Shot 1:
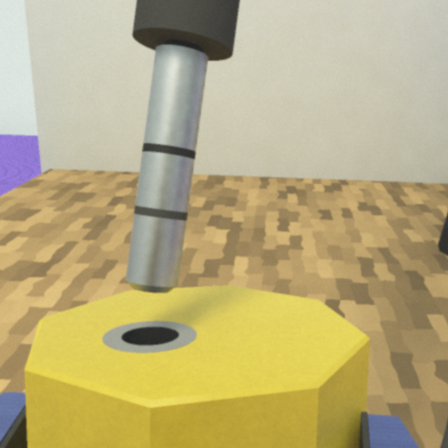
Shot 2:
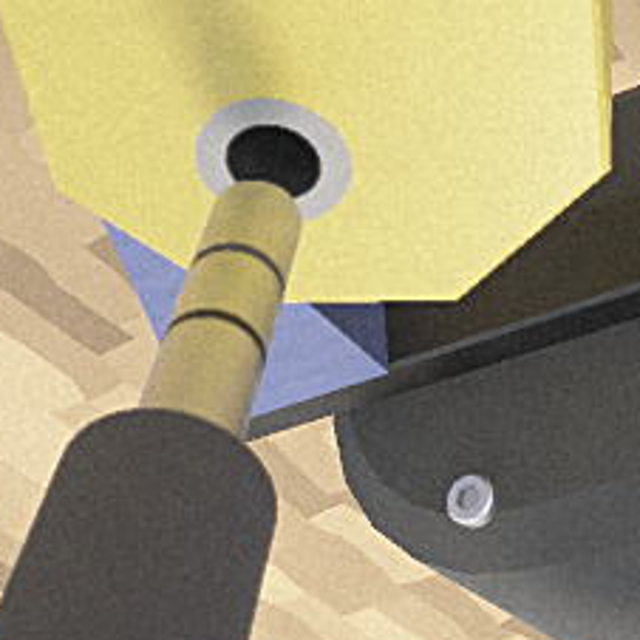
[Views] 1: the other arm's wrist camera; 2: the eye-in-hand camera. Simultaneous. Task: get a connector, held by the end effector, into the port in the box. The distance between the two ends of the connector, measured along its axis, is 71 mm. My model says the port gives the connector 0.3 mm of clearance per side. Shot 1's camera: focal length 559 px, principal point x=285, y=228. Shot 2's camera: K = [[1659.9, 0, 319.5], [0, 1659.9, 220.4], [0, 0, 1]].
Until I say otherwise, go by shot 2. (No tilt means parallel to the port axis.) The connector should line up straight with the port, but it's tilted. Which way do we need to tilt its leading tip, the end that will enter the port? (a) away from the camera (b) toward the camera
b
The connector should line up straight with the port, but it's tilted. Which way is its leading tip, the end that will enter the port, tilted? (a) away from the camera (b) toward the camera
a
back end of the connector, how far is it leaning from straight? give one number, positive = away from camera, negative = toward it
-9.5°
